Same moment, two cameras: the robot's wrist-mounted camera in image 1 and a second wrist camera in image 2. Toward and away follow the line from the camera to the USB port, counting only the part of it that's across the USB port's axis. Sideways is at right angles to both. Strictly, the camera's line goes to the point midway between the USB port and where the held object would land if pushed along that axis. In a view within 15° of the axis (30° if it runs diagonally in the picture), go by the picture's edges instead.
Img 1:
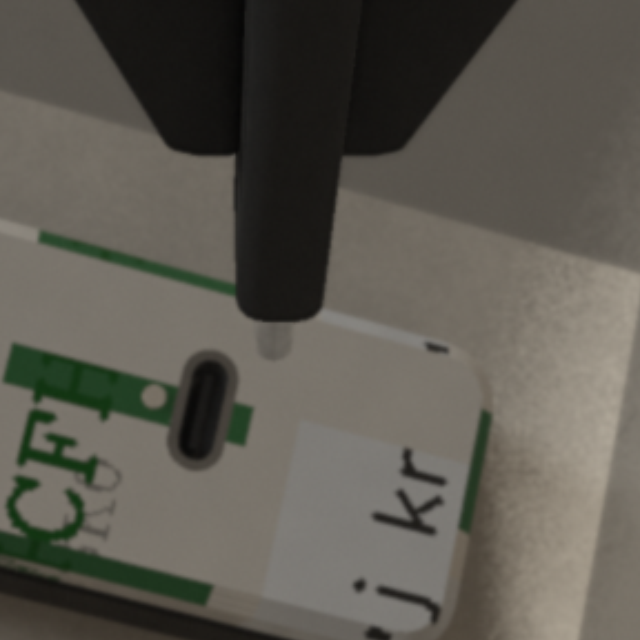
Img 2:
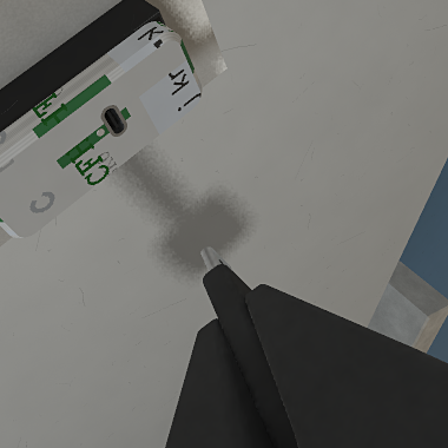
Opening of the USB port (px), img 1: [202, 410]
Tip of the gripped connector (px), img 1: [271, 308]
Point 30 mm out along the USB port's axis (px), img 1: [286, 330]
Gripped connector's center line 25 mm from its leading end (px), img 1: [294, 60]
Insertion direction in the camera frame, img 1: [-0.19, 0.19, 0.96]
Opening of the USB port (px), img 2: [114, 121]
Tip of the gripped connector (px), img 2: [215, 259]
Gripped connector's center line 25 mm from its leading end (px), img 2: [271, 374]
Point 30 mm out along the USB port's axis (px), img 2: [184, 195]
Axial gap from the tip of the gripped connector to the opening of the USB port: 44 mm
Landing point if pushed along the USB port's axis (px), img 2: [106, 137]
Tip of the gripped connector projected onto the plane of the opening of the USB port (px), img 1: [153, 430]
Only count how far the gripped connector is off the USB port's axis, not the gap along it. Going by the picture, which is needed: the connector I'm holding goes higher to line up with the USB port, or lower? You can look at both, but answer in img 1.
higher
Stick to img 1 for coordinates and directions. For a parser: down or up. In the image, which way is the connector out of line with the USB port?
down
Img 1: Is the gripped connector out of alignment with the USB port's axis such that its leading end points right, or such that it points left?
Right
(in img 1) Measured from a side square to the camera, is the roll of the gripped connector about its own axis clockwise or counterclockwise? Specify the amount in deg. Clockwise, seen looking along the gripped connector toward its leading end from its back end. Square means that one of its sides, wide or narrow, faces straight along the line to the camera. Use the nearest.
Counterclockwise, 5.8°
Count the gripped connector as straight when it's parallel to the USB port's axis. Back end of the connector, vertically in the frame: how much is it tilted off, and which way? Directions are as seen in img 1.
19.0°, up
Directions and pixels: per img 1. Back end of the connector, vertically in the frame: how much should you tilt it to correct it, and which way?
19.0°, down
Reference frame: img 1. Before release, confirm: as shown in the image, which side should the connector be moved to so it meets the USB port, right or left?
Right
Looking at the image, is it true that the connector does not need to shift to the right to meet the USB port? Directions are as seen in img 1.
No
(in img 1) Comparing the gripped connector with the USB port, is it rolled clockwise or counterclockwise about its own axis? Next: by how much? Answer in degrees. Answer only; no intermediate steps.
Counterclockwise, 11.3°
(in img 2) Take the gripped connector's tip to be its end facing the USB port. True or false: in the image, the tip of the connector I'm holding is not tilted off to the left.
True
